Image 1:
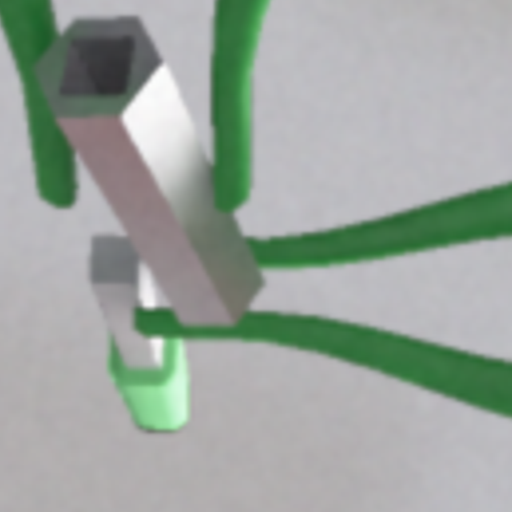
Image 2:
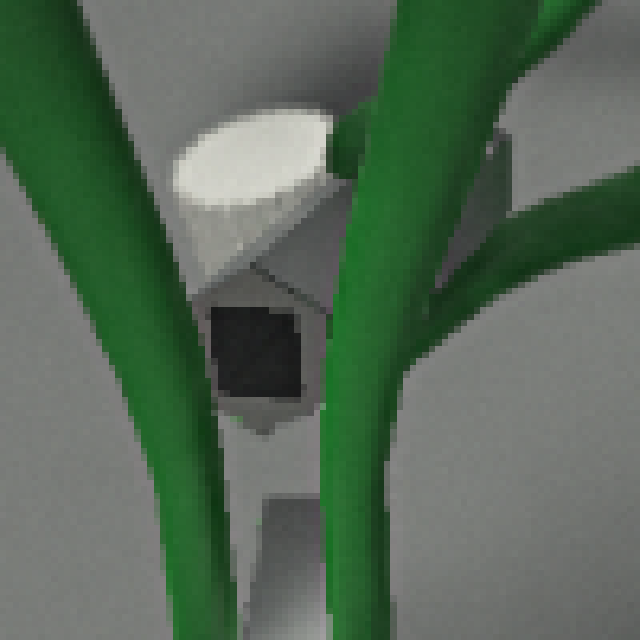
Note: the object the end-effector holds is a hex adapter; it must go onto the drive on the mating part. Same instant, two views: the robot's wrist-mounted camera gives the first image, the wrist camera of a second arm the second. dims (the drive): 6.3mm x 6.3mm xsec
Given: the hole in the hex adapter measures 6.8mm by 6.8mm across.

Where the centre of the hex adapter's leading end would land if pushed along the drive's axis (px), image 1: (214, 289)
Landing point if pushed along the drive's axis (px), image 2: (249, 386)
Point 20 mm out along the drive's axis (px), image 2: (330, 377)
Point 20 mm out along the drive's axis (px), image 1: (103, 224)
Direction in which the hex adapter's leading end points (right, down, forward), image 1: [0.20, 0.49, 0.85]
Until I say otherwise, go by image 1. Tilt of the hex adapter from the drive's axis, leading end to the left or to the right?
Right
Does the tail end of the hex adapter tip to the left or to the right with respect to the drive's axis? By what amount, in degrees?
13° left
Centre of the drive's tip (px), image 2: (309, 531)
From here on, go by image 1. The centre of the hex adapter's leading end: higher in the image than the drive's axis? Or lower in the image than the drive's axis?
Lower
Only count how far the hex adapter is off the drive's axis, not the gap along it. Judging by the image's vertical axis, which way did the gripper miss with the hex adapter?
Down
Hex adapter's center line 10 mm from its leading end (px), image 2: (302, 309)
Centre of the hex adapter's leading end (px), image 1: (214, 283)
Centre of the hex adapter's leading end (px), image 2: (256, 352)
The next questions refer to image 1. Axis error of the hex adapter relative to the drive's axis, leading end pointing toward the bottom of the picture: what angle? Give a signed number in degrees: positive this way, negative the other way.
14
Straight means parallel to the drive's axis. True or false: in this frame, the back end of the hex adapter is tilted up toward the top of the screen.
True
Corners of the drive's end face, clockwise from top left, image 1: (91, 234), (141, 236), (138, 284), (88, 283)
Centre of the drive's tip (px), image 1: (115, 259)
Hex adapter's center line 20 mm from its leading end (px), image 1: (174, 209)
